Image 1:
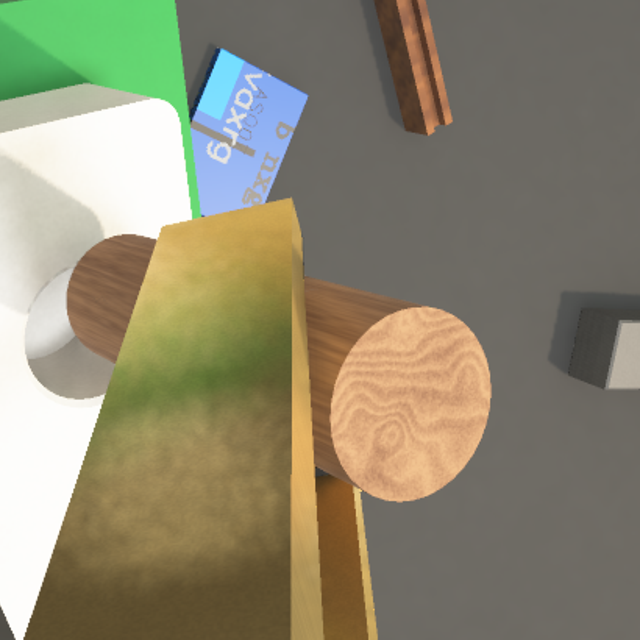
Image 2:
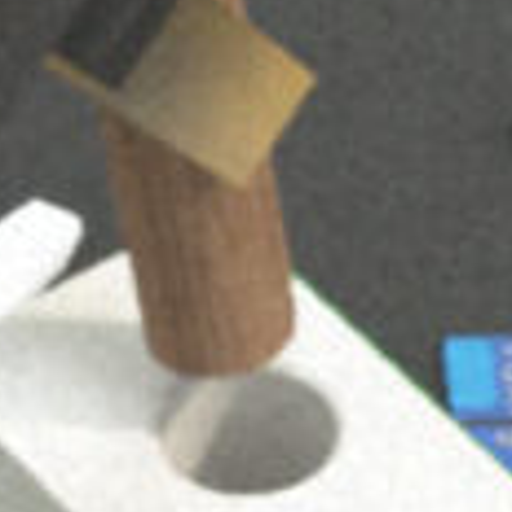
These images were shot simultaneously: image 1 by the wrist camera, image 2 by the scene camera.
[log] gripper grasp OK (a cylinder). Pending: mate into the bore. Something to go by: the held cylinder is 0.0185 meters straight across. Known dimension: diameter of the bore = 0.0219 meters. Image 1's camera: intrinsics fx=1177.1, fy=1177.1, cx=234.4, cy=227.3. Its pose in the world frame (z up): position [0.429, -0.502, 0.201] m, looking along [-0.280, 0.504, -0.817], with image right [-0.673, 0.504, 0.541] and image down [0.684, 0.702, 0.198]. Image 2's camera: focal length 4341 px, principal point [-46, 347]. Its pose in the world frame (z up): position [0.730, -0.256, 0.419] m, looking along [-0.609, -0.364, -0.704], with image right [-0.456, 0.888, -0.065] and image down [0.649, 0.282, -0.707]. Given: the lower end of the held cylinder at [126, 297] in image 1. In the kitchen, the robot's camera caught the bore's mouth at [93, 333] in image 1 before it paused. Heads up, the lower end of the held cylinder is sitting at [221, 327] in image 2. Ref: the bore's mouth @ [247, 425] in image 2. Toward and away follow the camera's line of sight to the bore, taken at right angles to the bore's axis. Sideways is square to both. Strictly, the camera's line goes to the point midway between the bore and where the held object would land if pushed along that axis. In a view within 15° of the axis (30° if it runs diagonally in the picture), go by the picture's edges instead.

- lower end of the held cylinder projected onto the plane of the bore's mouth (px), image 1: [98, 282]
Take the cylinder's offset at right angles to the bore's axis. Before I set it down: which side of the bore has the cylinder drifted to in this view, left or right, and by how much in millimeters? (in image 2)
Left, 2.8 millimeters
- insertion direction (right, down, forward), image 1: [-0.54, -0.20, 0.82]
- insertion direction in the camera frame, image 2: [0.06, 0.71, 0.70]
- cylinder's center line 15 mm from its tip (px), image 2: [202, 232]
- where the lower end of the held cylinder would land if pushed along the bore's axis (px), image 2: [223, 381]
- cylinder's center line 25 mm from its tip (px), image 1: [203, 325]
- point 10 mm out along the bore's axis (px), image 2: [246, 367]
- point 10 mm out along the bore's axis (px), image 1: [123, 351]
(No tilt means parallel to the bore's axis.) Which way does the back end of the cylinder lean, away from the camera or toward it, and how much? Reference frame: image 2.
Away from the camera, 4 degrees.
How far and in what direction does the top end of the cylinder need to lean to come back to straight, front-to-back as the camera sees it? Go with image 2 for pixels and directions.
4° toward the camera
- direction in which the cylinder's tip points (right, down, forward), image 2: [0.19, 0.74, 0.64]
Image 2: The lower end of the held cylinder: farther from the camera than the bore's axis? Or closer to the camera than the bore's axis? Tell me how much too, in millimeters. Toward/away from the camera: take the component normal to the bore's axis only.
7.5 mm farther
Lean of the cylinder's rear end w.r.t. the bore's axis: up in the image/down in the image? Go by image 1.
up
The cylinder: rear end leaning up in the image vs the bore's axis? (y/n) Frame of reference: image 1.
yes
